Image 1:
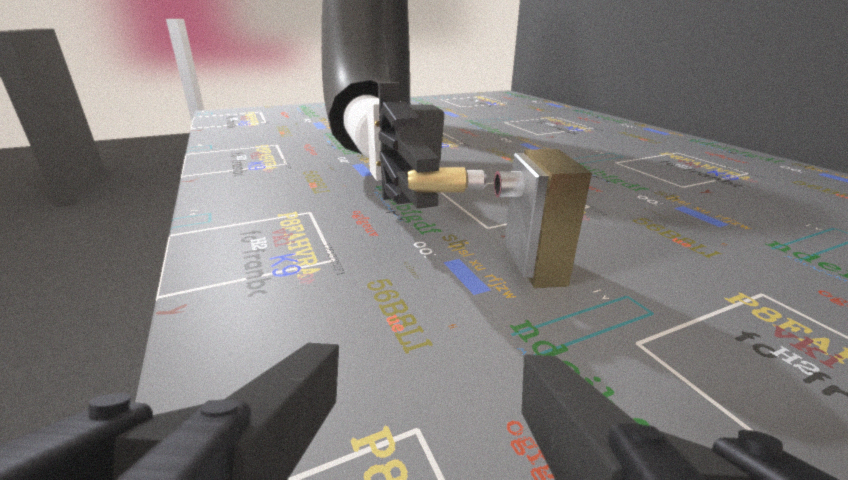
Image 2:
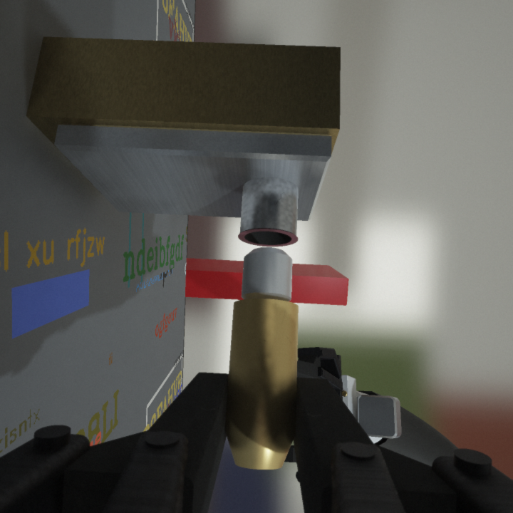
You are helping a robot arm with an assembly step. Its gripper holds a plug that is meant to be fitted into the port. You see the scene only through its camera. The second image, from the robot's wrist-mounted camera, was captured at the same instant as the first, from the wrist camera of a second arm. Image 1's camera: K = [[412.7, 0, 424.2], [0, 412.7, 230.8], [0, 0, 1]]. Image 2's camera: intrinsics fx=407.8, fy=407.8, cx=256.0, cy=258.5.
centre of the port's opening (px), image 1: (497, 184)
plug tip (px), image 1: (485, 179)
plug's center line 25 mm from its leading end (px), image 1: (447, 179)
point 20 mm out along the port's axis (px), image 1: (466, 185)
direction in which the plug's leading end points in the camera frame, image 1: [1.00, -0.01, 0.04]
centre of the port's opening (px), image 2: (268, 238)
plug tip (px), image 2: (268, 252)
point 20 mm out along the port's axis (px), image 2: (264, 308)
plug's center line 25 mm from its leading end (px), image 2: (263, 349)
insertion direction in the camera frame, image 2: [0.06, -0.97, 0.24]
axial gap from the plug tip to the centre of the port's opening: 6.3 mm
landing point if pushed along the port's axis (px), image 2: (269, 229)
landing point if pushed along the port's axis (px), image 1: (494, 179)
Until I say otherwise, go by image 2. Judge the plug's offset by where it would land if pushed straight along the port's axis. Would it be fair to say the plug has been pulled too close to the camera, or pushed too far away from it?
pulled
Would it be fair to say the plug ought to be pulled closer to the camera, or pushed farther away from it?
pushed
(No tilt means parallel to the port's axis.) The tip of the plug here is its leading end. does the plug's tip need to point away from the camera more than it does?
no
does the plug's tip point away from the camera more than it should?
yes
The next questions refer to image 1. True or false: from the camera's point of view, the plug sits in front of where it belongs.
False
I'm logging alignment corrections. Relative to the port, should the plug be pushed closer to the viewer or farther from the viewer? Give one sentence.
It should be pushed closer to the viewer.
